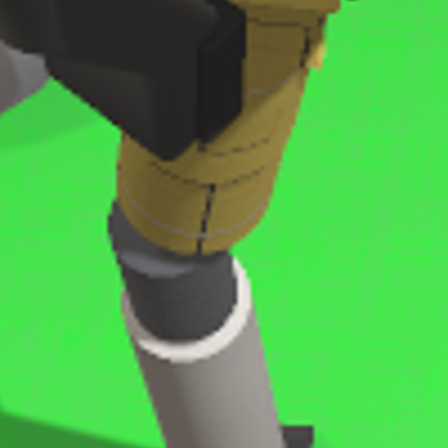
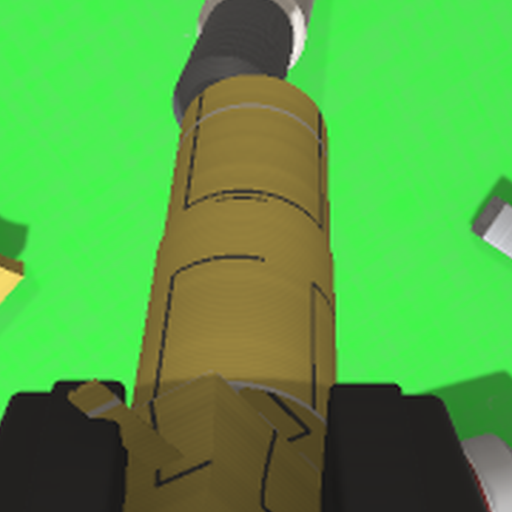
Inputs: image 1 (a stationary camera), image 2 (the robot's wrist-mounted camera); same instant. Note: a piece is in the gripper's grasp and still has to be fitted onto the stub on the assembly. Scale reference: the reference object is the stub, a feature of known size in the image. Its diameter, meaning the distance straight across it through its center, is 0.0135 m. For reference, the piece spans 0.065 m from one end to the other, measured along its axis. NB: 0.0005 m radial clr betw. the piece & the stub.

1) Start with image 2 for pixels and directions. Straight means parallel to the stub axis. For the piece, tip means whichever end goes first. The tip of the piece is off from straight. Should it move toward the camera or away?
away
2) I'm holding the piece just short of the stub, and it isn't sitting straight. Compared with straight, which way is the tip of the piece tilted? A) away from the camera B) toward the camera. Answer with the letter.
B
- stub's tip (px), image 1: [163, 216]
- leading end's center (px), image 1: [194, 181]
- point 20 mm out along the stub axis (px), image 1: [146, 152]
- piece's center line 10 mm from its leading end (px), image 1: [200, 150]
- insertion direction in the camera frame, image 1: [-0.07, 0.42, 0.91]
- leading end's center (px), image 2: [253, 138]
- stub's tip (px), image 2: [221, 113]
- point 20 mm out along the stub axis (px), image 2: [195, 188]
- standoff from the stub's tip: 4.1 mm
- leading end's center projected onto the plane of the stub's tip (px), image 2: [257, 124]
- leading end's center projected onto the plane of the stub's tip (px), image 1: [197, 193]
